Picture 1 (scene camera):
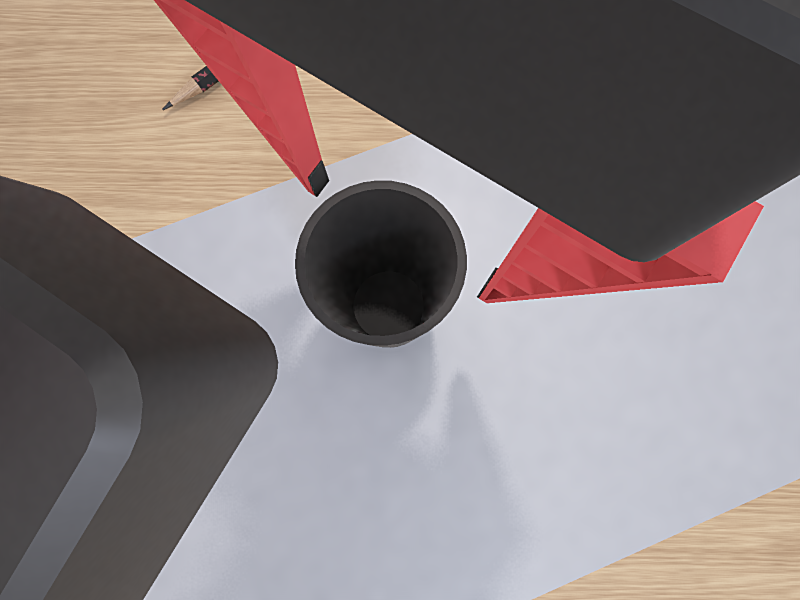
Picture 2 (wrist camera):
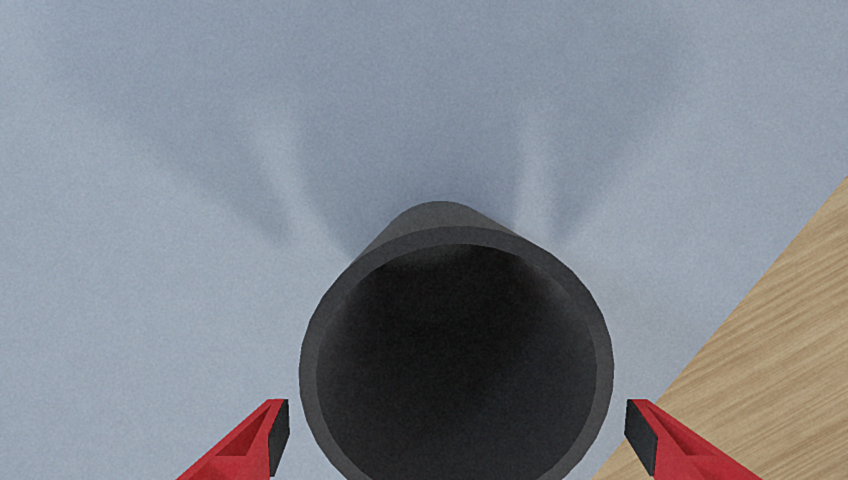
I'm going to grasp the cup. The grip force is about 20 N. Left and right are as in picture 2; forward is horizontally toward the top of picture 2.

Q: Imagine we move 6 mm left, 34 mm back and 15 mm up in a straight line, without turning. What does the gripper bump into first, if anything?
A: Nothing
